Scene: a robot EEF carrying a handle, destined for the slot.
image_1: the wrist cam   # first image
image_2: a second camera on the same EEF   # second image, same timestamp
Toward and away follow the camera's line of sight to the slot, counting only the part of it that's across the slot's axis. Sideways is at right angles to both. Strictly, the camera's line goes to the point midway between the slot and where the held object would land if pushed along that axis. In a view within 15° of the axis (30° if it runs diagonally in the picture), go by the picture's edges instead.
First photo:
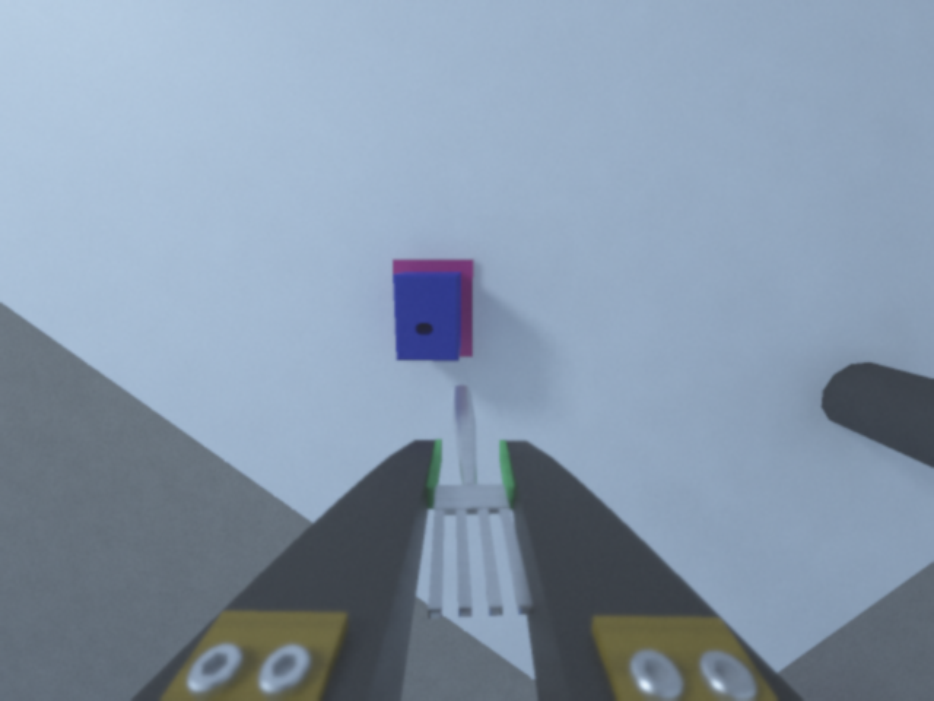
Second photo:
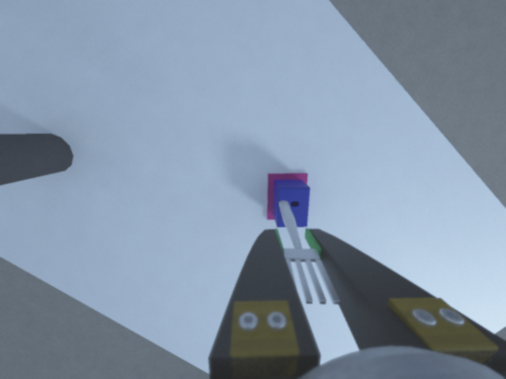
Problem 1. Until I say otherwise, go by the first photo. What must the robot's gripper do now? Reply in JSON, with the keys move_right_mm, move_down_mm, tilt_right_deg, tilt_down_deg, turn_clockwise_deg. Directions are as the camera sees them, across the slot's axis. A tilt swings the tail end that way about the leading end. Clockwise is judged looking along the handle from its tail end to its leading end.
{"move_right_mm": -23.4, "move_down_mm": -19.9, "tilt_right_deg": -3, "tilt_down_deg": 0, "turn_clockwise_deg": 0}
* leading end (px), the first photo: (461, 388)
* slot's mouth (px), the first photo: (424, 328)
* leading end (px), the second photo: (283, 202)
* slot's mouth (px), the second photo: (294, 204)
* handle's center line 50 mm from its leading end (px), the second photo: (290, 225)
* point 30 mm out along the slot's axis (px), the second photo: (301, 213)
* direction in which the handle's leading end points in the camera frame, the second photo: [0.03, -0.27, 0.96]
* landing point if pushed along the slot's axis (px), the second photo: (276, 188)
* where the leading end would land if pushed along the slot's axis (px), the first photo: (463, 361)
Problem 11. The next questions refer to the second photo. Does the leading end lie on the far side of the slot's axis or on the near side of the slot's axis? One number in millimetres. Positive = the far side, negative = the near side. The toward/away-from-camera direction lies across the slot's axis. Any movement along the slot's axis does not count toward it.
-29.1
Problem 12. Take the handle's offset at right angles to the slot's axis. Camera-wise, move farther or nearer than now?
Farther
